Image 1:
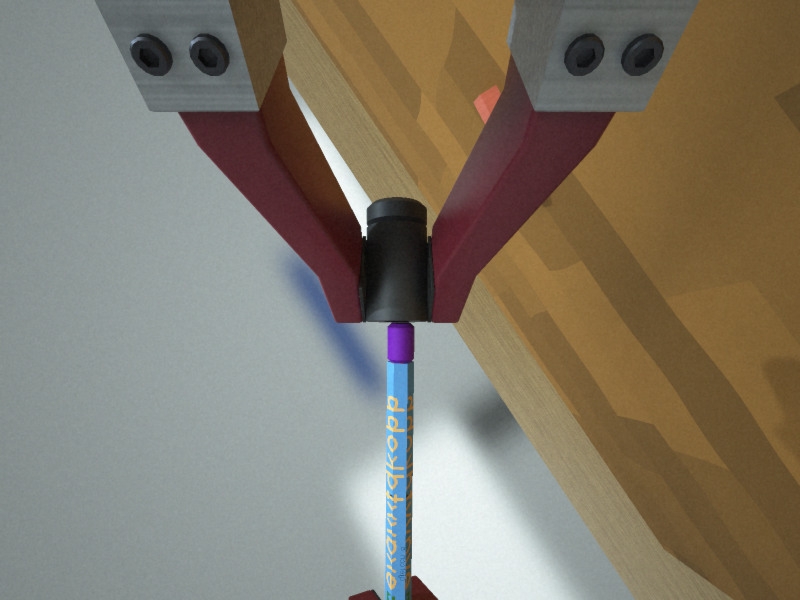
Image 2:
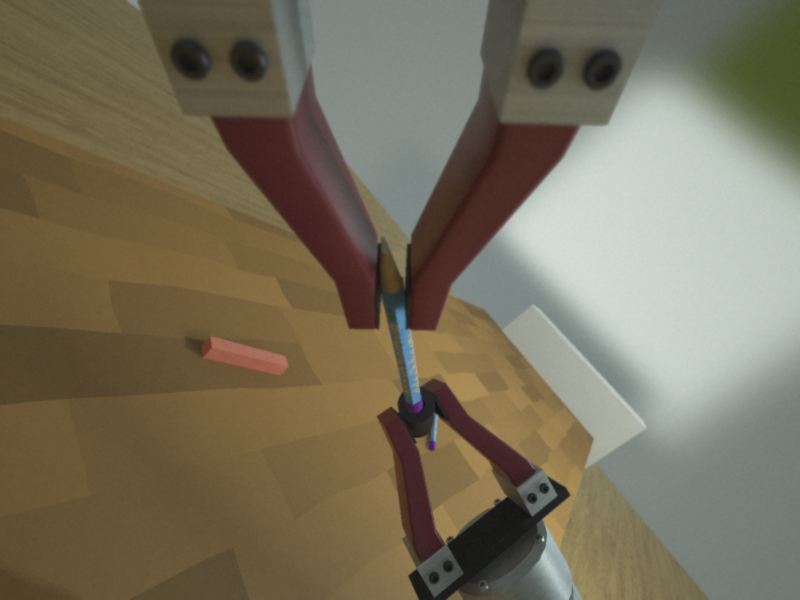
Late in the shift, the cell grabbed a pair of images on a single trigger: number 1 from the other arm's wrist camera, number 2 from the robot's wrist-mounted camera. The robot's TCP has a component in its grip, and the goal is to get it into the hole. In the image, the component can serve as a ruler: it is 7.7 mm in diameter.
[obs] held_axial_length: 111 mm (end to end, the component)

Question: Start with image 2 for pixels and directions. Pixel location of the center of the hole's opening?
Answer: (416, 404)
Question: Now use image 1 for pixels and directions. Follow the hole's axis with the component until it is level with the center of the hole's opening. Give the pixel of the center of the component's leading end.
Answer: (401, 321)
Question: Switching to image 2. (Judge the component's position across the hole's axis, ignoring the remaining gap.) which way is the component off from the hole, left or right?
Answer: left
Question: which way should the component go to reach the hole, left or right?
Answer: right
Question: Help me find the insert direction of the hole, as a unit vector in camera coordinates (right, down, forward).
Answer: [0.05, 0.50, 0.87]
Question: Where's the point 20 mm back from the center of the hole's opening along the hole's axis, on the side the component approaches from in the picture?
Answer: (415, 390)
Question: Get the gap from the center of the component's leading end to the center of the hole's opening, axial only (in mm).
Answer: 0.5 mm
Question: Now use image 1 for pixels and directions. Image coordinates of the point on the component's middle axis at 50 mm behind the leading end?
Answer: (399, 494)
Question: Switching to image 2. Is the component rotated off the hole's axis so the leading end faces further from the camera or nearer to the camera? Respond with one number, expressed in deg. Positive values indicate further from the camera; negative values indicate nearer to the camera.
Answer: -6
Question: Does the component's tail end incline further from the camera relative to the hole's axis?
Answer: Yes
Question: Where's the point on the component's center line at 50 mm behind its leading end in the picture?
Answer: (405, 355)
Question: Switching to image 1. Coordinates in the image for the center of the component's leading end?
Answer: (401, 323)
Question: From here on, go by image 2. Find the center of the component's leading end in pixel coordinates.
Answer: (414, 406)
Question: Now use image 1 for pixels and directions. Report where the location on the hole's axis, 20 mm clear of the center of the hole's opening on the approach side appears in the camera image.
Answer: (396, 392)
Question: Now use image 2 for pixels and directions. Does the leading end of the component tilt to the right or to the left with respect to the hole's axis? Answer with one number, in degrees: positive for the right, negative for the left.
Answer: +3
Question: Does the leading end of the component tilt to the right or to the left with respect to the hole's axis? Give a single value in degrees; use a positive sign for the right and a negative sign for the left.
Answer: +3
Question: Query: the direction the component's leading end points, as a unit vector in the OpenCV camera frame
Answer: [0.11, 0.58, 0.81]
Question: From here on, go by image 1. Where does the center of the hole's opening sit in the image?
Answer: (396, 321)
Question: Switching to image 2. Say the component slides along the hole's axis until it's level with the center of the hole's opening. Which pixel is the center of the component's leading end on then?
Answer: (414, 406)
